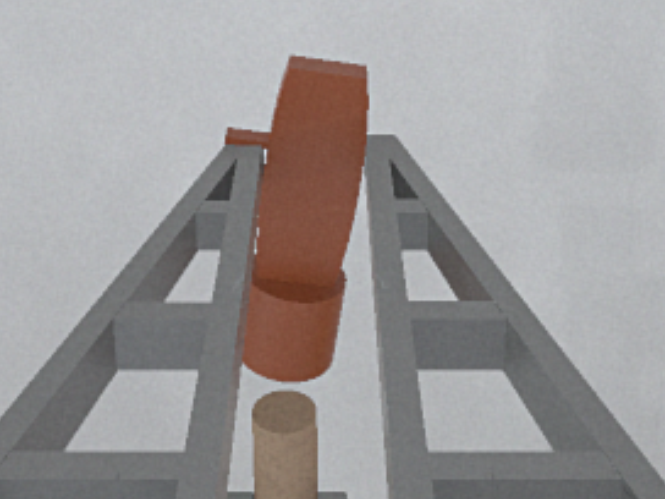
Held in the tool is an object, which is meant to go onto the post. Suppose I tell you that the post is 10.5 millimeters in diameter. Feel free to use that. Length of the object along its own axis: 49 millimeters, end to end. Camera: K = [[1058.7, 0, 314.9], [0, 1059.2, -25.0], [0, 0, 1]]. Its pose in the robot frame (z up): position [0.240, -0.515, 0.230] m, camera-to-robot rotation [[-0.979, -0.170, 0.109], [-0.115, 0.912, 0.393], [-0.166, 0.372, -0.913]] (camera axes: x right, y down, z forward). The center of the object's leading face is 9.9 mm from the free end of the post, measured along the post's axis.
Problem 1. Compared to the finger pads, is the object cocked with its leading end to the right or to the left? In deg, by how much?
Left, 9°
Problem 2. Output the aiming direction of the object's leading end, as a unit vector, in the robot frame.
[0.01, 0.99, 0.13]
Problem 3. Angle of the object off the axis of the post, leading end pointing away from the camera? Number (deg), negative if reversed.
0
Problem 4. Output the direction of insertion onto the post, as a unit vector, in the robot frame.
[-0.14, 0.98, 0.10]
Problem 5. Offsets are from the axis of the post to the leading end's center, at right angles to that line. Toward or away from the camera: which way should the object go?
Toward the camera
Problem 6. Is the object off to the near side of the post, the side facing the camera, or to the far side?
far
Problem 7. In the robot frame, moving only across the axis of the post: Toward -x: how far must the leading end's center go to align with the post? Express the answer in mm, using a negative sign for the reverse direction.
+0.2
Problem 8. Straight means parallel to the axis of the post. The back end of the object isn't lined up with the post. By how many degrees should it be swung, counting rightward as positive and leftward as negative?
-9°
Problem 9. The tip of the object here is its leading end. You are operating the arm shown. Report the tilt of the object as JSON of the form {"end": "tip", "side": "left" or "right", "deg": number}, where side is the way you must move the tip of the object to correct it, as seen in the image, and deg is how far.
{"end": "tip", "side": "right", "deg": 9}
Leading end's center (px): (284, 351)
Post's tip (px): (284, 411)
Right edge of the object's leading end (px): (333, 356)
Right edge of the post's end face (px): (316, 410)
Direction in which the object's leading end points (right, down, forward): [-0.14, 0.95, 0.28]
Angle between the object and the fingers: 91°
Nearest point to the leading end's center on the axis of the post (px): (283, 357)
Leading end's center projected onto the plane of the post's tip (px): (285, 404)
